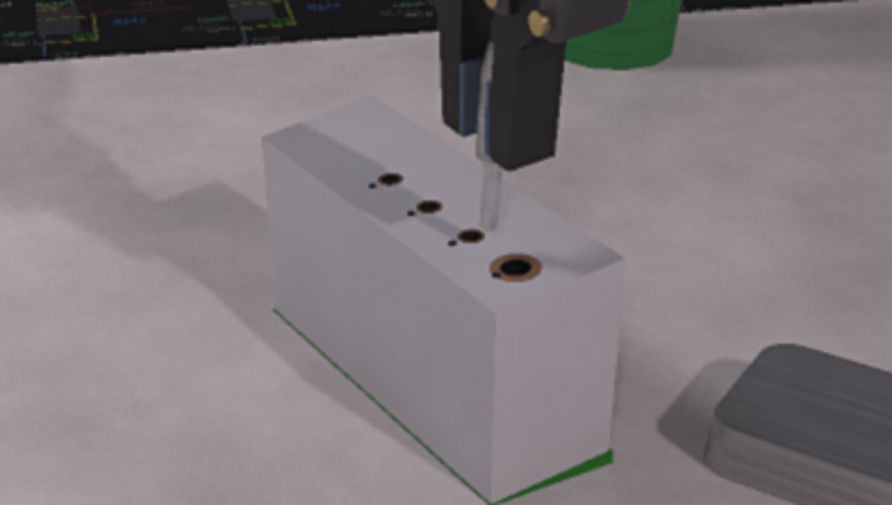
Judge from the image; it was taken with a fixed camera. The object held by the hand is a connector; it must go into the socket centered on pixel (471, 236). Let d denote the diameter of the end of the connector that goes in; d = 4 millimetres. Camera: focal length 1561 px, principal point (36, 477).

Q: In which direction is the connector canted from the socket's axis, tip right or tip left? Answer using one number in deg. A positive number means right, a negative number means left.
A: -3

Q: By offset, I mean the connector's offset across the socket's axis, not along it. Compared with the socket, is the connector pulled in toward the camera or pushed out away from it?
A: Pulled in

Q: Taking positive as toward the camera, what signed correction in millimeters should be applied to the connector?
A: -5.9 mm

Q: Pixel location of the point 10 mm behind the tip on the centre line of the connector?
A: (491, 187)

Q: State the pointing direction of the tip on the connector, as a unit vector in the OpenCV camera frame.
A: [0.12, 0.76, 0.64]

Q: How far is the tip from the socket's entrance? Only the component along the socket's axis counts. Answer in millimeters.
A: 5.9 mm

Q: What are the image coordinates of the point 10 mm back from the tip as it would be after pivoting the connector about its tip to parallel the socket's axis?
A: (489, 188)

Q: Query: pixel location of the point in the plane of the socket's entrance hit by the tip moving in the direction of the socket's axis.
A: (488, 250)
